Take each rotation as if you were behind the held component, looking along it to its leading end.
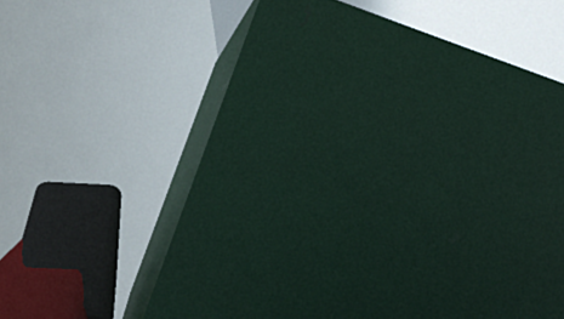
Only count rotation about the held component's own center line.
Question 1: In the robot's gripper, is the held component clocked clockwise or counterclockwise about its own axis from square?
clockwise
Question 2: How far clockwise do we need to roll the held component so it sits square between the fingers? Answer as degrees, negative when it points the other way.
-17
